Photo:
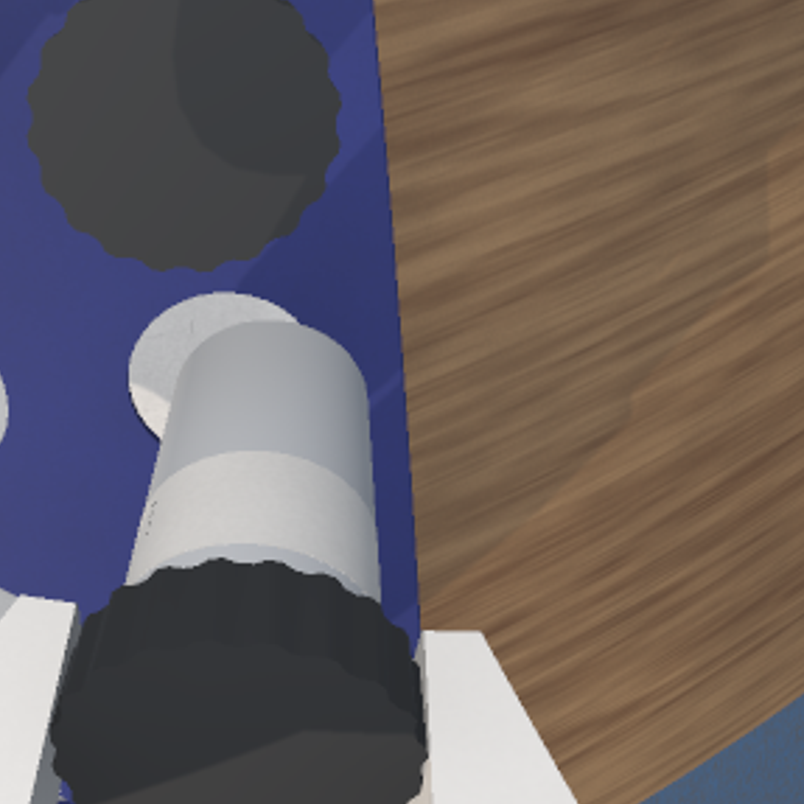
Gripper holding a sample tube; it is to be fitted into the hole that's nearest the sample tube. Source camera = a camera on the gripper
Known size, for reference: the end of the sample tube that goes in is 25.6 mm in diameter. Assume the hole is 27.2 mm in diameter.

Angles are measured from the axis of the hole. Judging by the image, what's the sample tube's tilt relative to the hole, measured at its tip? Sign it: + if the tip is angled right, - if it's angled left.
6°
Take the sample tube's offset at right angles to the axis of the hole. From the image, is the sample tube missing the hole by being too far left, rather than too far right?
No
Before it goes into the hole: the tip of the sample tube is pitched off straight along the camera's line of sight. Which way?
Toward the lens
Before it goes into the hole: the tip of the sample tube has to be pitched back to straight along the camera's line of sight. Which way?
Away from the lens
